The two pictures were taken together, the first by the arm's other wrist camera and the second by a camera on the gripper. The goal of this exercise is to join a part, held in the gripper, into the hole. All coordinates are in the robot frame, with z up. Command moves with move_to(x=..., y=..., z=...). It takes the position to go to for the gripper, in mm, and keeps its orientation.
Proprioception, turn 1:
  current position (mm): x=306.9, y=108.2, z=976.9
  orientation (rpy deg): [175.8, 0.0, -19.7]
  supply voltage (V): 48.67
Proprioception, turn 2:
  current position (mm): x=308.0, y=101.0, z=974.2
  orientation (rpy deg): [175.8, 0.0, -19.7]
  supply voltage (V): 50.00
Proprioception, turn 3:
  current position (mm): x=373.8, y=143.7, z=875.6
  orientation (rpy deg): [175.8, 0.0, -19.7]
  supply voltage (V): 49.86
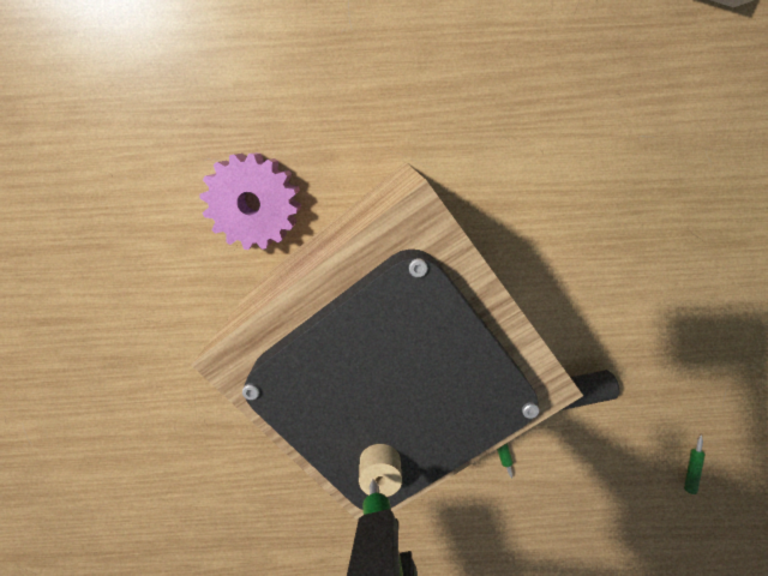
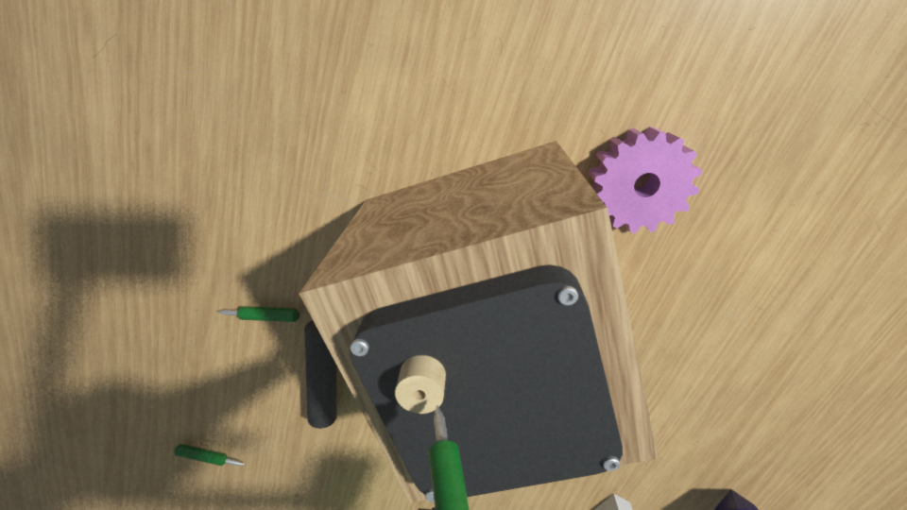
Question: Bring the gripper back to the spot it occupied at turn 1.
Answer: move_to(x=306.9, y=108.2, z=976.9)
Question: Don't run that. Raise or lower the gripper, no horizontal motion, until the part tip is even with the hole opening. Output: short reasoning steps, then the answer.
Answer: Now at x=373.8, y=143.7, z=875.6
Move by x=0.0, y=0.0, z=-5.0
x: 373.8 + 0.0 = 373.8
y: 143.7 + 0.0 = 143.7
z: 875.6 - 5.0 = 870.6
Answer: move_to(x=373.8, y=143.7, z=870.6)
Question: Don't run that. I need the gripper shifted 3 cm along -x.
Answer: move_to(x=343.8, y=143.7, z=875.6)
